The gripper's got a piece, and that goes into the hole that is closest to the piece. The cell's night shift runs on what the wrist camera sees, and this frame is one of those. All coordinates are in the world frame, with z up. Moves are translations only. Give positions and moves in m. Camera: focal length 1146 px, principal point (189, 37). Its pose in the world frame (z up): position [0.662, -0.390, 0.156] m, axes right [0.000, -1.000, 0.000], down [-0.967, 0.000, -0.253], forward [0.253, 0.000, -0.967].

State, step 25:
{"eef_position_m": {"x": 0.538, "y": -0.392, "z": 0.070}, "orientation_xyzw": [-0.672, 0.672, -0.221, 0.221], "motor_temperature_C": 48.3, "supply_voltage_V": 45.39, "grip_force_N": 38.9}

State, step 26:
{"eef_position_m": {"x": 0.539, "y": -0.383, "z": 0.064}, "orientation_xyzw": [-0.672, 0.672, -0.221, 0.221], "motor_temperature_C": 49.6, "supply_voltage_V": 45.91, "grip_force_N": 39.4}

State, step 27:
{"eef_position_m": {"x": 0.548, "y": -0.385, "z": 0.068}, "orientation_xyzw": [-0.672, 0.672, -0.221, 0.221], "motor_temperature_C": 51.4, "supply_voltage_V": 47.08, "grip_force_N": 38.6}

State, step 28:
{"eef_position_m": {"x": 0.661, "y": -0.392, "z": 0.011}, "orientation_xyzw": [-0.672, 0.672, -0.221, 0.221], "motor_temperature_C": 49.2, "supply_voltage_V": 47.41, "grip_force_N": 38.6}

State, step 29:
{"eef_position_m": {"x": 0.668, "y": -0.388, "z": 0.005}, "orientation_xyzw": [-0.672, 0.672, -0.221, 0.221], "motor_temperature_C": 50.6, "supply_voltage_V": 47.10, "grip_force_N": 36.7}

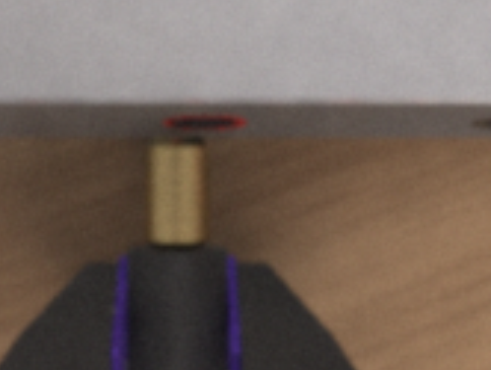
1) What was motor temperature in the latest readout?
50.6 C

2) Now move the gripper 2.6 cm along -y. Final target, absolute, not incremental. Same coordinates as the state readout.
{"x": 0.668, "y": -0.414, "z": 0.005}
